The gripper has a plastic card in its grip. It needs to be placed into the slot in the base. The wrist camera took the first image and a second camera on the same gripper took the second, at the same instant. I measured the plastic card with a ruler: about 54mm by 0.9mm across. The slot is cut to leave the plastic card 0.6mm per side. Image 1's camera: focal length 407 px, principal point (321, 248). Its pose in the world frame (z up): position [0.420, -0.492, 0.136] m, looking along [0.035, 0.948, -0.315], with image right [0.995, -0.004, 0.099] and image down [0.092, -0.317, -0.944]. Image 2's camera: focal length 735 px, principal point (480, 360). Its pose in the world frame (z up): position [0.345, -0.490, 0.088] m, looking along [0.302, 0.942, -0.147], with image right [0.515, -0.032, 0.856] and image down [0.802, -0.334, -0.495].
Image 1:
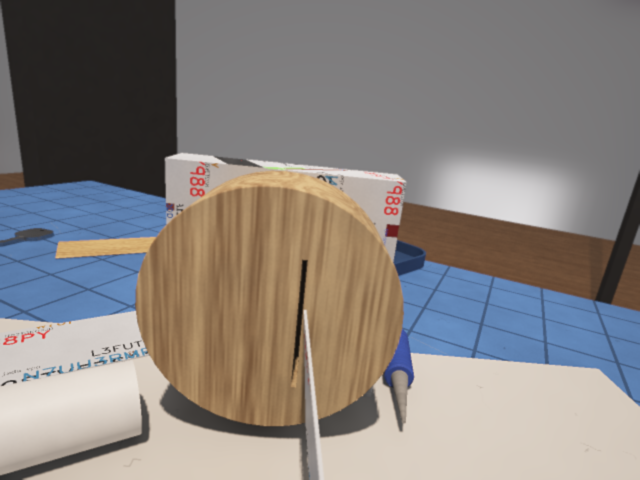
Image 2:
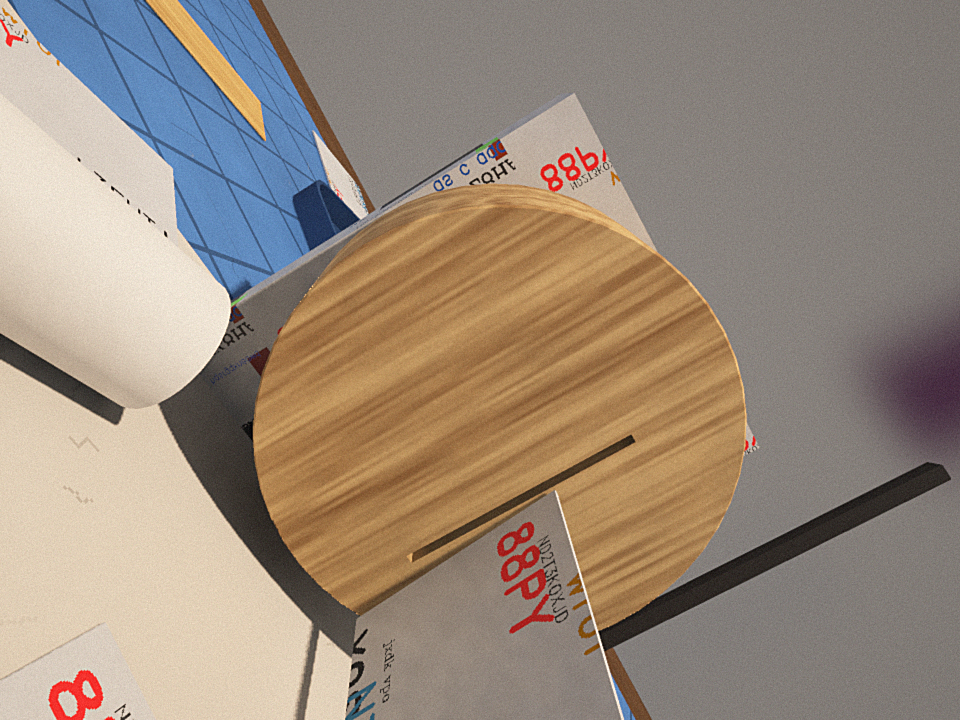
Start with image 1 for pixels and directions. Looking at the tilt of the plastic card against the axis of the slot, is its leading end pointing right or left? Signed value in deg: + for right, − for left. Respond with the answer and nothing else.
-4.7
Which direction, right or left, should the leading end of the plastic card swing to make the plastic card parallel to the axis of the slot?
right
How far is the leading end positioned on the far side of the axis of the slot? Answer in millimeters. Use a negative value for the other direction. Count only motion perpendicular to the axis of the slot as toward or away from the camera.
+18.9
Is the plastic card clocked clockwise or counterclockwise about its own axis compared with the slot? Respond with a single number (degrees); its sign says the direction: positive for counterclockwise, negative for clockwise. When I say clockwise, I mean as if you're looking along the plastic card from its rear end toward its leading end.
+5.7
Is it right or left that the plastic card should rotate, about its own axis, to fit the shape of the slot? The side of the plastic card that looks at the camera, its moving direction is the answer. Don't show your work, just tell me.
right
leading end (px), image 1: (305, 370)
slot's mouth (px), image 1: (298, 327)
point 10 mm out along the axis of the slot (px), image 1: (297, 340)
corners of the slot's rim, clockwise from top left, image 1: (302, 260), (307, 260), (295, 386), (290, 386)
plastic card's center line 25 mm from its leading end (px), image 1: (309, 415)
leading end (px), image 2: (453, 557)
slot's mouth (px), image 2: (518, 500)
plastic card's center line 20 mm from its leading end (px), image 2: (457, 624)
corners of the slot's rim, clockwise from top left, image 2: (407, 555), (630, 434), (634, 442), (412, 562)
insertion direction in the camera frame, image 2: [-0.03, -0.33, 0.94]
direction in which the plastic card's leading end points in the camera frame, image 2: [-0.07, -0.40, 0.91]
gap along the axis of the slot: 0.5 mm
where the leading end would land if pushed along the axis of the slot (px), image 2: (453, 555)
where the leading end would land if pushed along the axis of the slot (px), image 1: (305, 369)
